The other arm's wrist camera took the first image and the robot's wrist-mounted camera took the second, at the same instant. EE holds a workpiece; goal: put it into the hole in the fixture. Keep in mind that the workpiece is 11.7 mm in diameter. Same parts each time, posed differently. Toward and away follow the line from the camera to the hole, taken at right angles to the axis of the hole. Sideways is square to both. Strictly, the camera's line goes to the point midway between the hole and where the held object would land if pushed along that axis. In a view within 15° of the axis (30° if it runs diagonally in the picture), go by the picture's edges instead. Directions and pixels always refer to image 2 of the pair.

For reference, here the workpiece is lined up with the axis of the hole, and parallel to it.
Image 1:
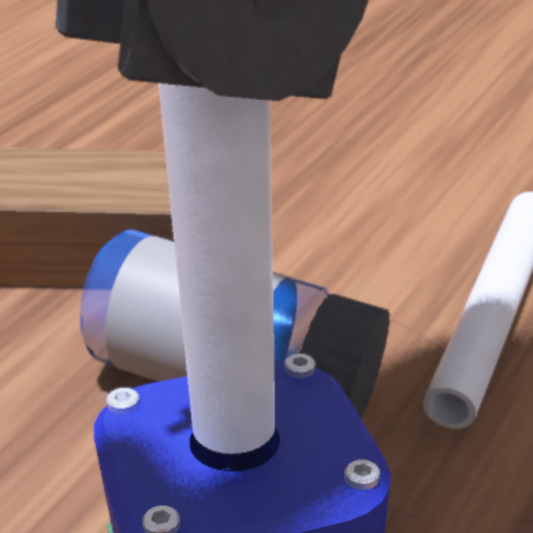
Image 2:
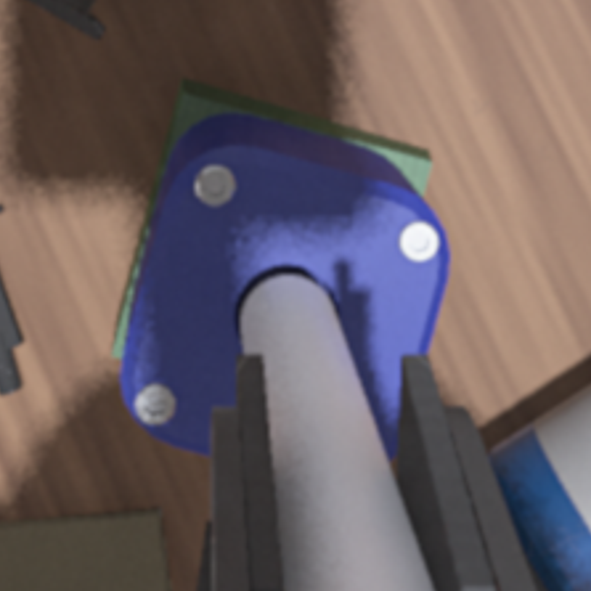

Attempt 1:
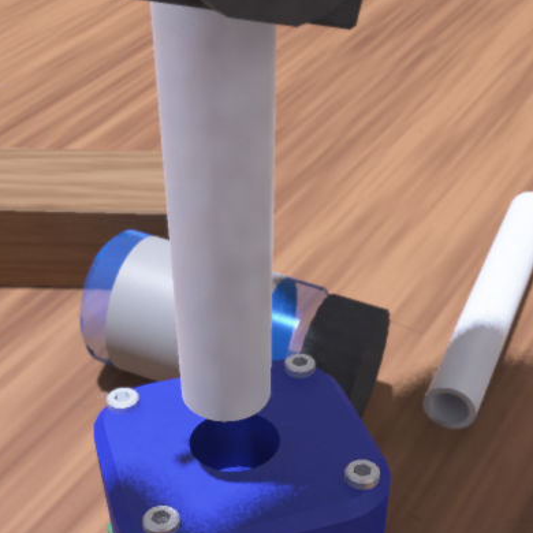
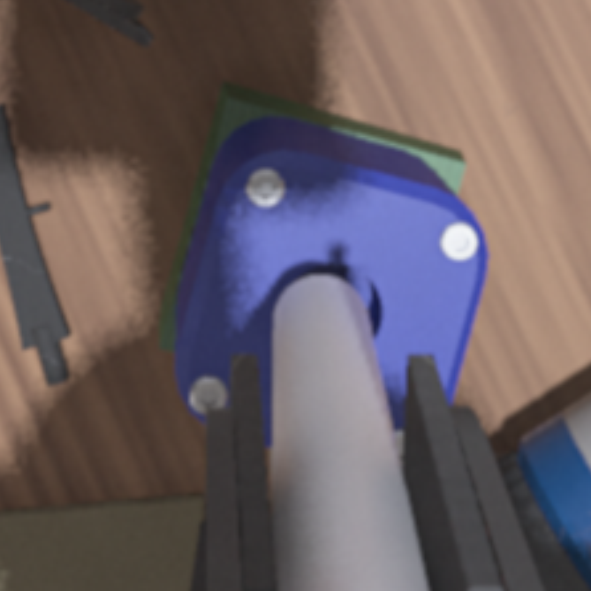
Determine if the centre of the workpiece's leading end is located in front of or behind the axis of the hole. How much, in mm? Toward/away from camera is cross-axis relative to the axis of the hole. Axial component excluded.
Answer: 3.1 mm in front

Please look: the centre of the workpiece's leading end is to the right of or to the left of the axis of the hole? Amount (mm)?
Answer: 1.9 mm left

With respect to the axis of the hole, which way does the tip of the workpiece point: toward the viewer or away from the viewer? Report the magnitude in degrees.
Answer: 2 deg away
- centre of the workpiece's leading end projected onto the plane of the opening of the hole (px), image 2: (312, 294)

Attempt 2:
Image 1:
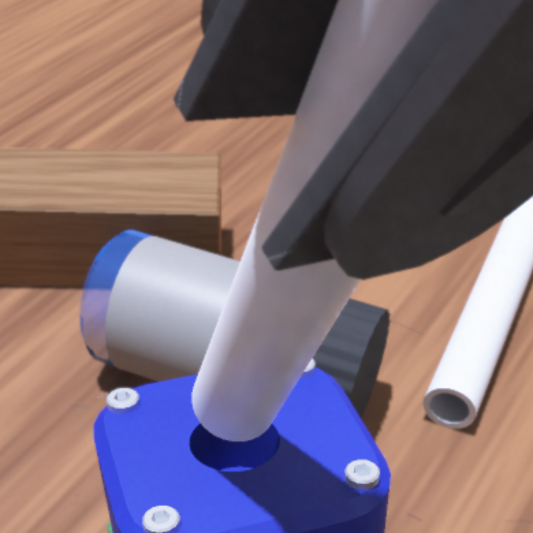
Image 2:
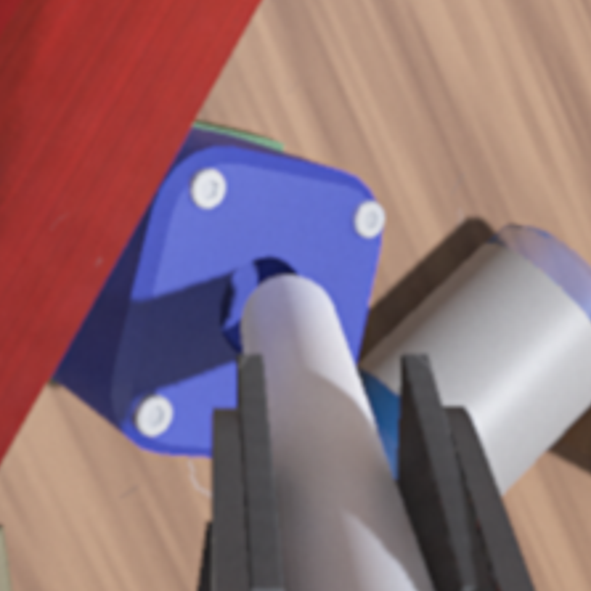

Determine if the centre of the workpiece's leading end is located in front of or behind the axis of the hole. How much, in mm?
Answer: 2.2 mm in front

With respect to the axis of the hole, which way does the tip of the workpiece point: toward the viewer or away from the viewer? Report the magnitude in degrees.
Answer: 27 deg away
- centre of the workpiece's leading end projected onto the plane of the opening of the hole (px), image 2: (249, 303)

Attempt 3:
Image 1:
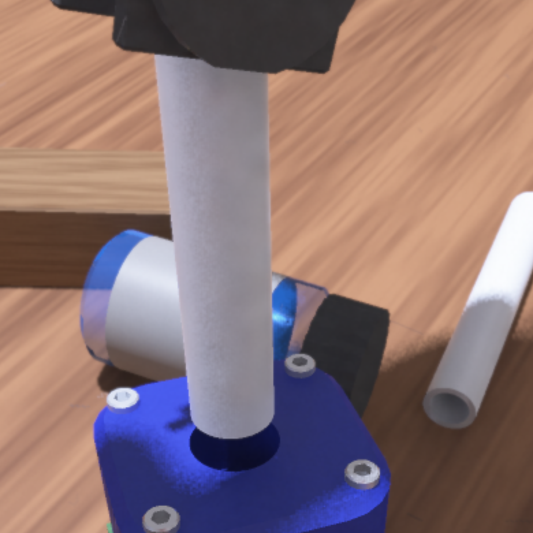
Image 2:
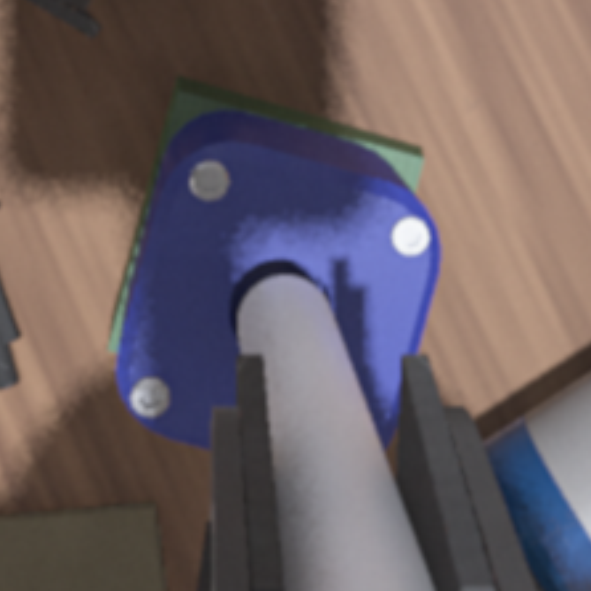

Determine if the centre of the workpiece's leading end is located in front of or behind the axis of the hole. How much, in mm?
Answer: 0.1 mm behind

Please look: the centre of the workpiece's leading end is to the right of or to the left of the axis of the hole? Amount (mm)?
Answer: 0.3 mm right

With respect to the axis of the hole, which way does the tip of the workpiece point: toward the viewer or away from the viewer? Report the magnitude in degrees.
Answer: 0 deg
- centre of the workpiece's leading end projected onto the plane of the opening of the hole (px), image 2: (282, 310)

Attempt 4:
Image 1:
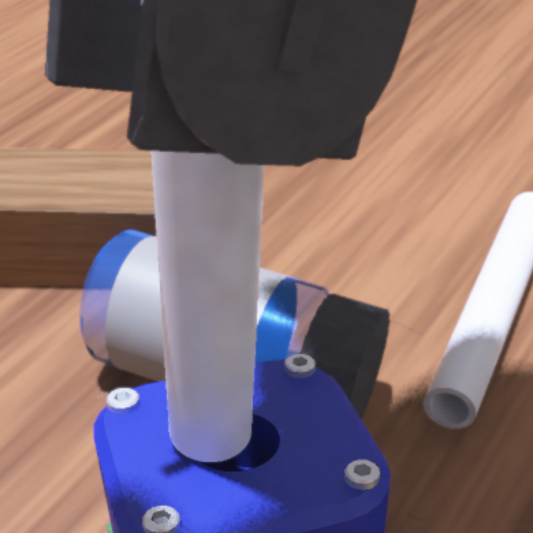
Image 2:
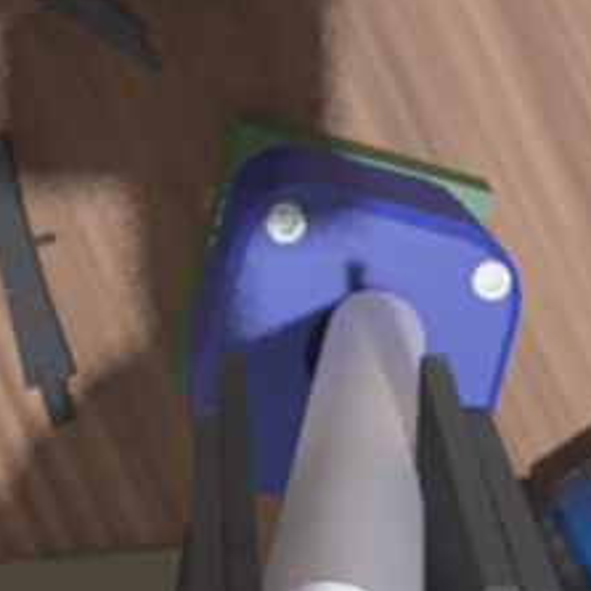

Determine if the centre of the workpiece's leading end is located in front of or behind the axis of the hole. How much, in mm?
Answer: 1.8 mm in front

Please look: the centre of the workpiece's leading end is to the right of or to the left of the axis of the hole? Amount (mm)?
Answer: 2.9 mm right

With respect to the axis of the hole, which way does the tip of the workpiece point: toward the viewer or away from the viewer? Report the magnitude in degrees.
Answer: 5 deg away
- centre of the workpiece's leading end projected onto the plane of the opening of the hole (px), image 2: (373, 333)
